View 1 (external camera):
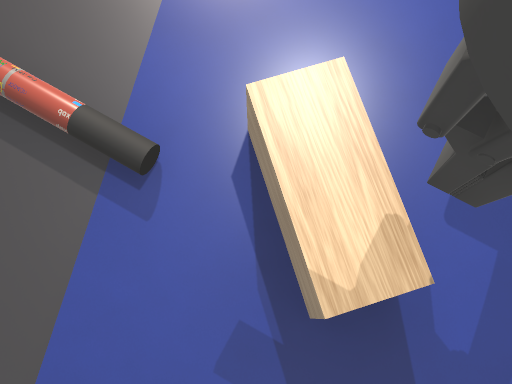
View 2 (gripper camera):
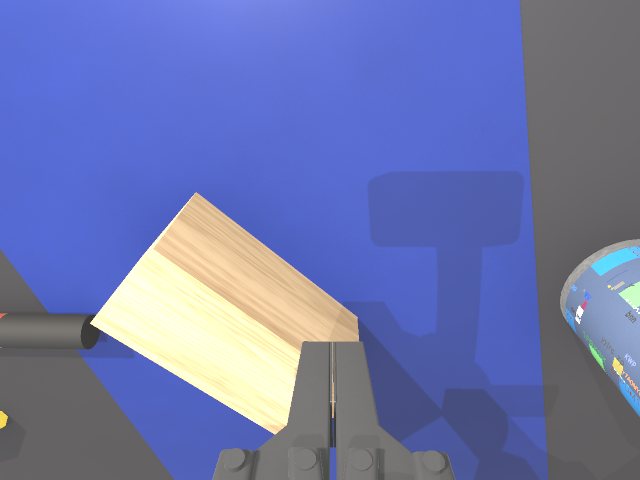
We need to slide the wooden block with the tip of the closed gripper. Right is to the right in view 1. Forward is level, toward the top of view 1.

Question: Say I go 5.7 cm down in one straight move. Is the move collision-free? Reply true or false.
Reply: false
